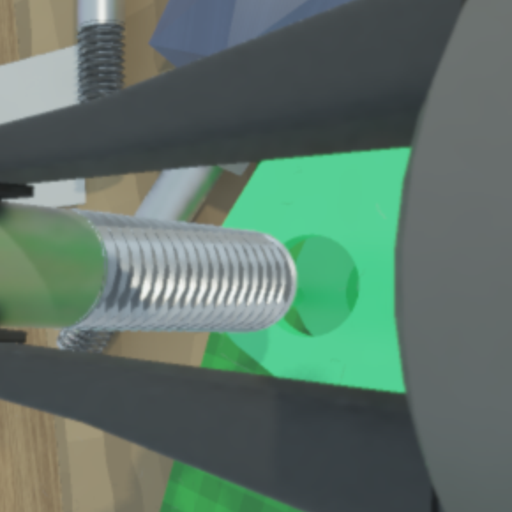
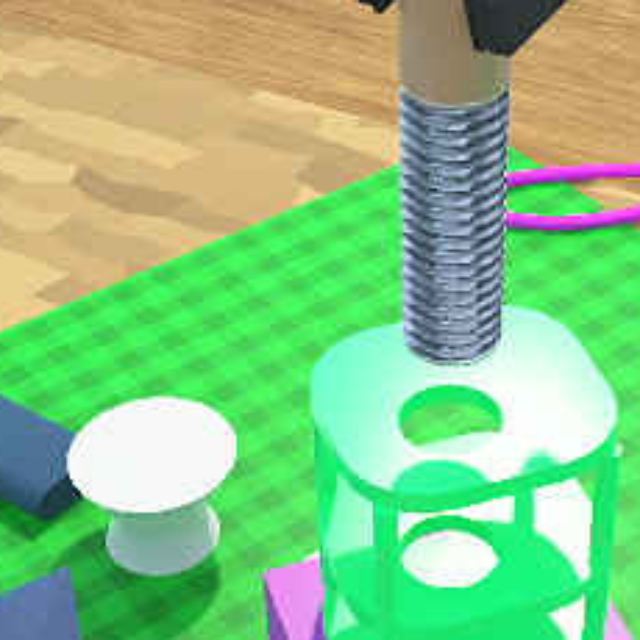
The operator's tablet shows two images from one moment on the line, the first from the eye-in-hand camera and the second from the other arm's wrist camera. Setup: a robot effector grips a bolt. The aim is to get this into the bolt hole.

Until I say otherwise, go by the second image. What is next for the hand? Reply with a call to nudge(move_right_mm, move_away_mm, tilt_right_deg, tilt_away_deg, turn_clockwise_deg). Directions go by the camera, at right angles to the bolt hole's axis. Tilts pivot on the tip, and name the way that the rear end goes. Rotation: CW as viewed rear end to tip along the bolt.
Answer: nudge(-0.1, 0.1, 0, 0, 0)
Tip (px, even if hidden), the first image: (252, 282)
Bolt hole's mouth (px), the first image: (308, 285)
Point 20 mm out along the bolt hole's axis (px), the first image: (256, 282)
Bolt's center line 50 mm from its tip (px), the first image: (89, 270)
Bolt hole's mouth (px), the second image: (450, 419)
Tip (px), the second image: (451, 336)
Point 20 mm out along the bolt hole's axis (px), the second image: (451, 342)
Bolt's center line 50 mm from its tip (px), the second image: (453, 117)
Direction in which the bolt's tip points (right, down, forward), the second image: [-0.01, 0.81, 0.58]
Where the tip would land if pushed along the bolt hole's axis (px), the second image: (450, 419)
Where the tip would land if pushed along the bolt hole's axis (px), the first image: (308, 286)
